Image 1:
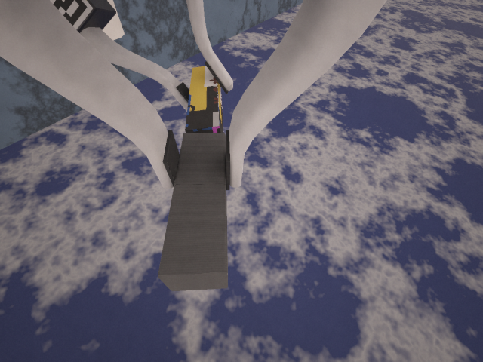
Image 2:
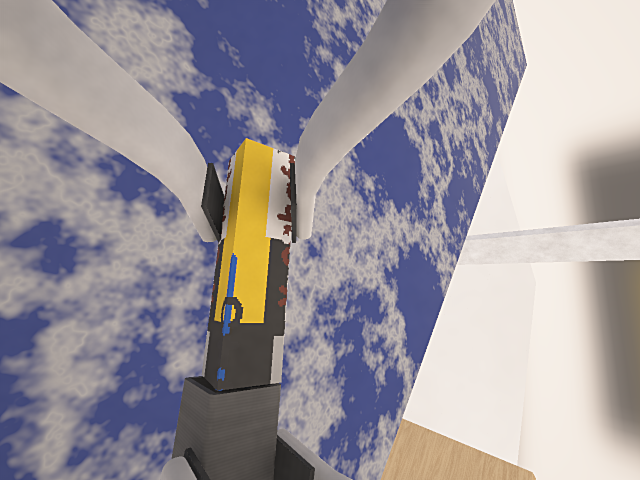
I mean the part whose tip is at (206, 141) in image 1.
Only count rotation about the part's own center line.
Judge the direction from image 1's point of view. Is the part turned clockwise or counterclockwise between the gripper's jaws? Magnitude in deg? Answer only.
Clockwise, 28.4°

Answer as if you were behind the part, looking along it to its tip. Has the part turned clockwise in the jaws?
No
